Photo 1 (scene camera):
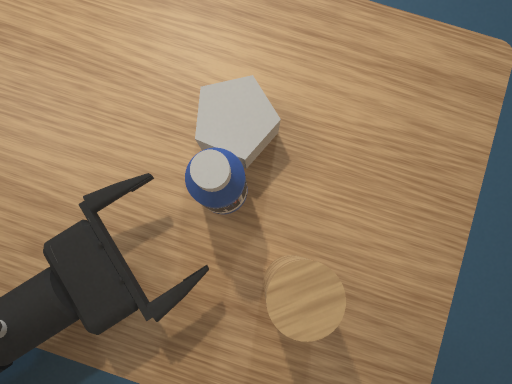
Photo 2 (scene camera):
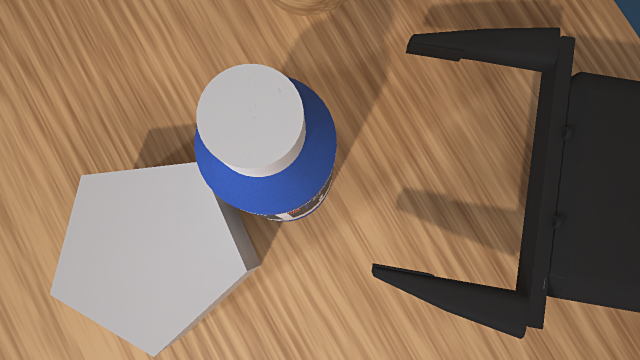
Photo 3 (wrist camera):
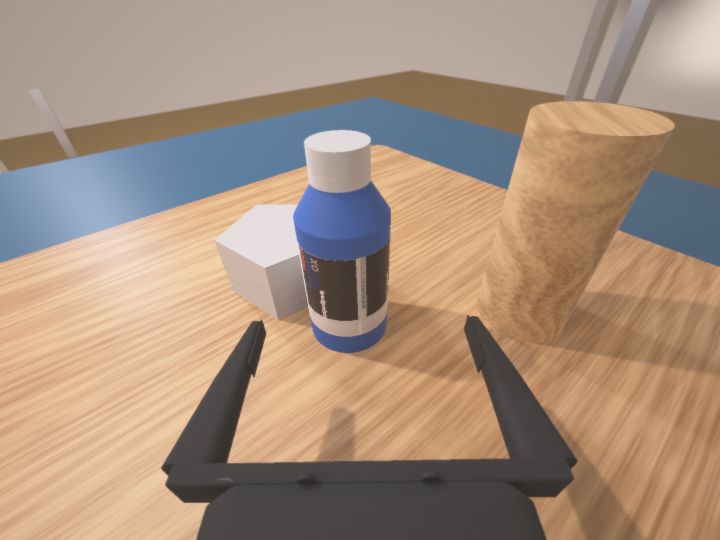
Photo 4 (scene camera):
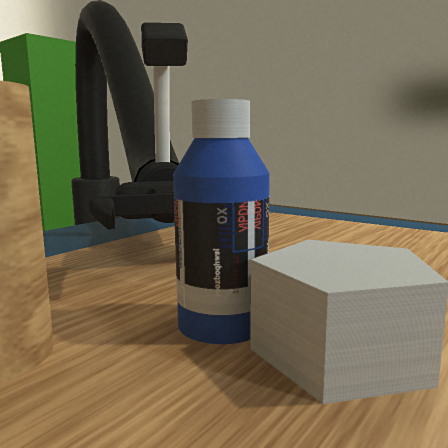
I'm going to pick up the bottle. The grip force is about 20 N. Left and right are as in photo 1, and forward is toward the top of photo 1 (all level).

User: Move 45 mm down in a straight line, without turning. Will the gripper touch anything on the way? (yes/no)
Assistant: yes
